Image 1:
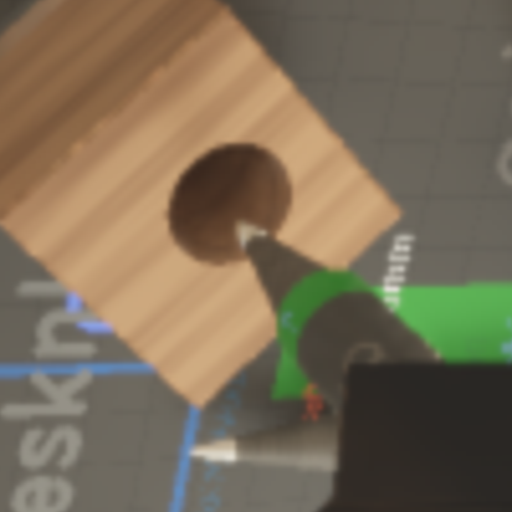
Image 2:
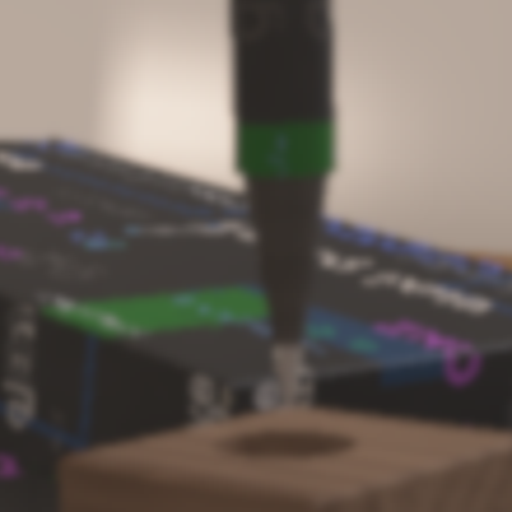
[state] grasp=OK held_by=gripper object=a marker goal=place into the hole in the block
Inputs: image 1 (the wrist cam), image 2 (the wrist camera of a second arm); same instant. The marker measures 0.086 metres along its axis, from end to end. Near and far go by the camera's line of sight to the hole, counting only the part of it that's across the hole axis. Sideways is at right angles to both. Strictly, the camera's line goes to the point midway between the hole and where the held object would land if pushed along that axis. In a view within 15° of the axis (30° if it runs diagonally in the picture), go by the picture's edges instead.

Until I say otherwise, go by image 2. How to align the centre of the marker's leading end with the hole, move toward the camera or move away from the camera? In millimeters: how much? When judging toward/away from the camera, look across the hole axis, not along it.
Away, 1 mm
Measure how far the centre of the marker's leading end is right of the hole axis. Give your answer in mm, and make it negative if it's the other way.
1
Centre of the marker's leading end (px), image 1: x=239, y=224
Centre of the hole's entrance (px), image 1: x=230, y=204
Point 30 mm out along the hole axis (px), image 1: x=332, y=309
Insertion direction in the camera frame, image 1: [-0.48, -0.31, 0.82]
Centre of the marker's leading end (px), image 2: x=289, y=400
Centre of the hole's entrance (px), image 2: x=284, y=444
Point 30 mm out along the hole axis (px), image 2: x=280, y=177
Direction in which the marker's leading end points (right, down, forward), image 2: [0.03, 1.00, 0.07]
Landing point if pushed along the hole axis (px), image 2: x=289, y=445
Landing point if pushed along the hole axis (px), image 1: x=223, y=208
